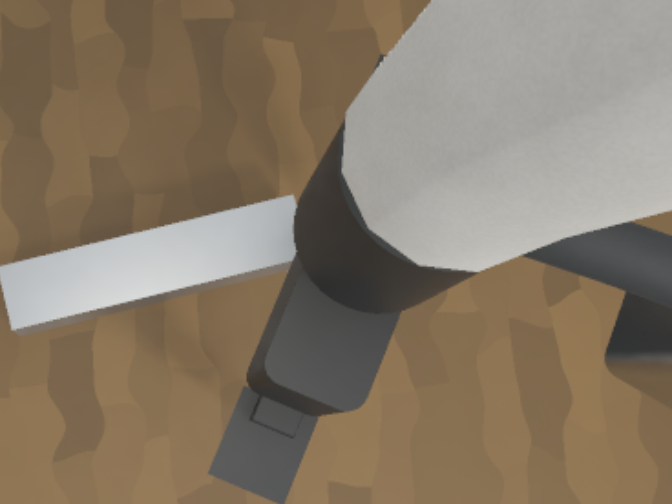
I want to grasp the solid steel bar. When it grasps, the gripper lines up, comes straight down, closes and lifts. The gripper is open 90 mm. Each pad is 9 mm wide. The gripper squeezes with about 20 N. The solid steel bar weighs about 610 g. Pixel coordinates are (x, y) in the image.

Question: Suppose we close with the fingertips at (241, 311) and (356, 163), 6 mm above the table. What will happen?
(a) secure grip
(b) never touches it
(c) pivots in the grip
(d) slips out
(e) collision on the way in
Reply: d
